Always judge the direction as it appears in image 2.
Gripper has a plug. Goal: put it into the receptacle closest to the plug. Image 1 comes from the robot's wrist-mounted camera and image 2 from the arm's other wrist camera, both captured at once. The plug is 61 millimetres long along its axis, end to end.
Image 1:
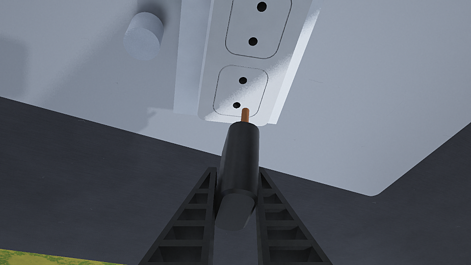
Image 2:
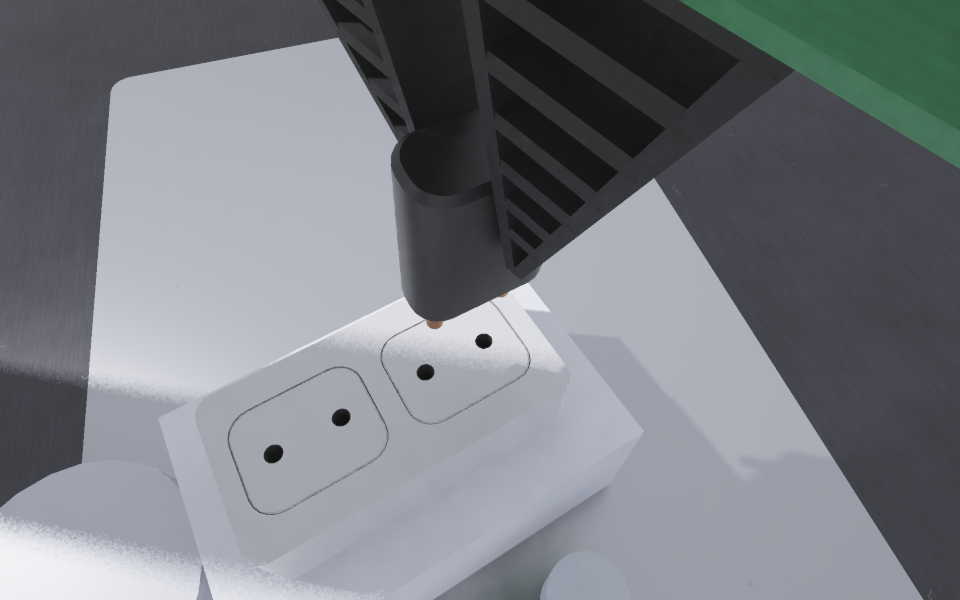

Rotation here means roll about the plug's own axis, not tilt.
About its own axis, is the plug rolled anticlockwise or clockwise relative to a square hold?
clockwise
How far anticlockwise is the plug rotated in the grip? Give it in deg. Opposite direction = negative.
-13
